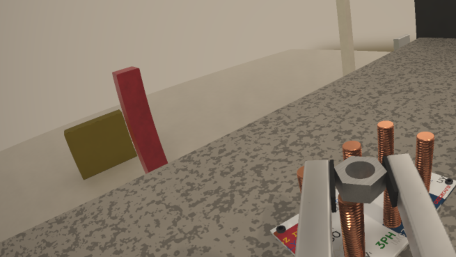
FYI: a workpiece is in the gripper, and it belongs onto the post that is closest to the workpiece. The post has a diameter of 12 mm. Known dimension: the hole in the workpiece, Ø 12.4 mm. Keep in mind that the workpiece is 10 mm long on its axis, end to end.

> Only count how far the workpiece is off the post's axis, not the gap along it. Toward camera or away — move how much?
3.4 mm away from the camera.
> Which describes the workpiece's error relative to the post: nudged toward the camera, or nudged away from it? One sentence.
It's nudged toward the camera.
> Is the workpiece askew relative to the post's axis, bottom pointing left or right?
left
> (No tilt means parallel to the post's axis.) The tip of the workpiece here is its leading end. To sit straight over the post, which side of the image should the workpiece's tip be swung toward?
Right
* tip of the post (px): (350, 195)
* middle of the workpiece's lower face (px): (360, 187)
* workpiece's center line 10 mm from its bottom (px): (360, 170)
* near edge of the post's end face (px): (350, 204)
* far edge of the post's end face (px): (350, 188)
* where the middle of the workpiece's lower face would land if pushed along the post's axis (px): (360, 199)
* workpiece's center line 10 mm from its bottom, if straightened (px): (359, 169)
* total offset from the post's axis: 5.6 mm
